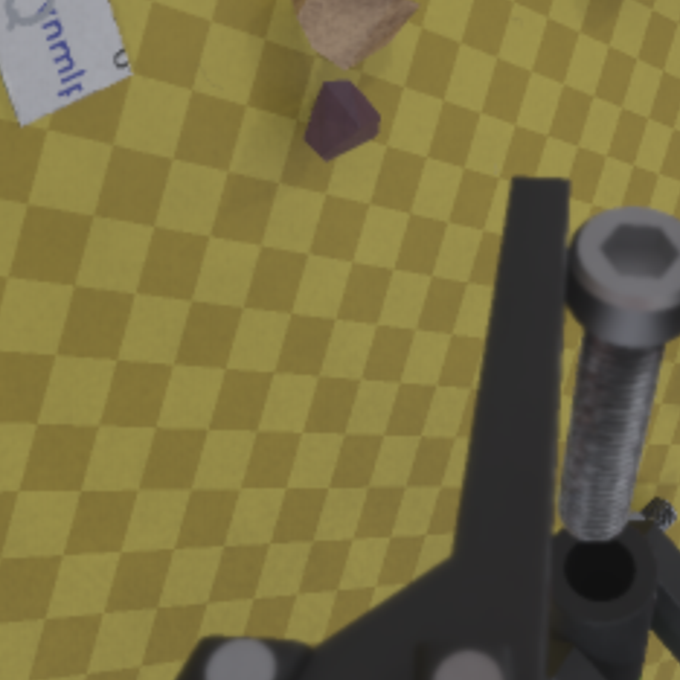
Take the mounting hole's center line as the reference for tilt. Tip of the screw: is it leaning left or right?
Left.
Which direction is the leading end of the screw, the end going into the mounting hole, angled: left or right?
left
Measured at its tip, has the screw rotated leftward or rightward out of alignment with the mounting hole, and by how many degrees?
Leftward, 3°
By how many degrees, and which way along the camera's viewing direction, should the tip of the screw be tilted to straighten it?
4° away from the camera
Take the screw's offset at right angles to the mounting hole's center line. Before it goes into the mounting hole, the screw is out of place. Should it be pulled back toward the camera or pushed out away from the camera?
Pushed out
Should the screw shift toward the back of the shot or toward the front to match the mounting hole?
Toward the back
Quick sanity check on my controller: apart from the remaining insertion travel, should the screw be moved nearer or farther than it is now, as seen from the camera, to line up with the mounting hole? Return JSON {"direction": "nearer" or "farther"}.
{"direction": "farther"}
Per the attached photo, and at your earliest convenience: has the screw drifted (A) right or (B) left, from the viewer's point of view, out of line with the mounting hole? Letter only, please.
B
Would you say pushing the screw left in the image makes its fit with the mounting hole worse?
Yes
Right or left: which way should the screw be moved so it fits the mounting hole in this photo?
right
